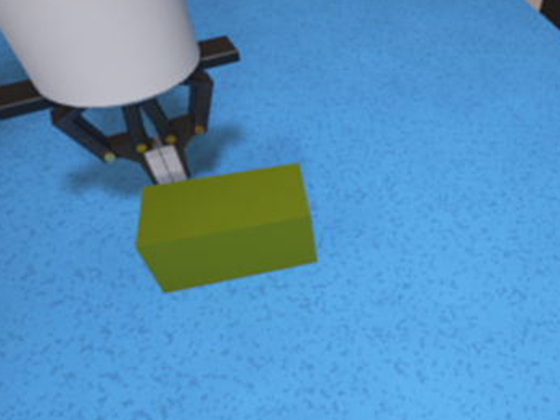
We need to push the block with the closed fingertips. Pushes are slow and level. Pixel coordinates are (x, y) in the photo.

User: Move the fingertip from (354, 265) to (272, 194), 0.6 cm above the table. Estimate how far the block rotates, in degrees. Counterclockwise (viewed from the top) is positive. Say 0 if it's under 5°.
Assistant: 63
